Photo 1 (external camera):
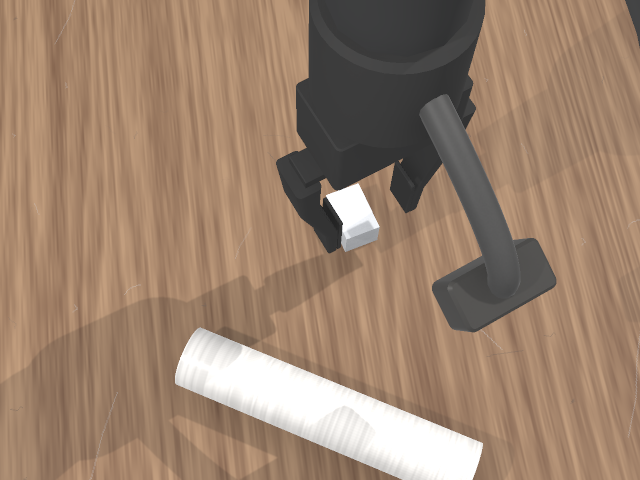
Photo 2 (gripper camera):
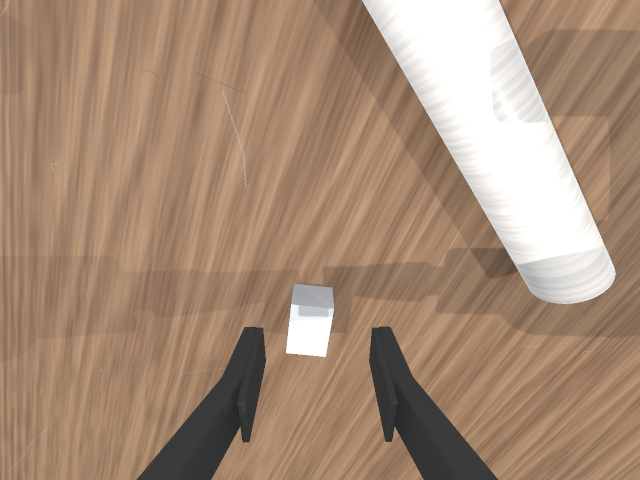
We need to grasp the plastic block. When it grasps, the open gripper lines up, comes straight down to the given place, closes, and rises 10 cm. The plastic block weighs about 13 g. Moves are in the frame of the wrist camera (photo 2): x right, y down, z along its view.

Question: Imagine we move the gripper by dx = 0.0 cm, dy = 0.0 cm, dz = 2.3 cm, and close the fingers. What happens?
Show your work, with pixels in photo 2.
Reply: Open fingertips: (272, 328) and (361, 328)
Their height above the table: 3.0 cm
Way in: clear.
Between the pads: nothing. They close 1.0 cm short of it.
Answer: The fingers miss it, and close on air.
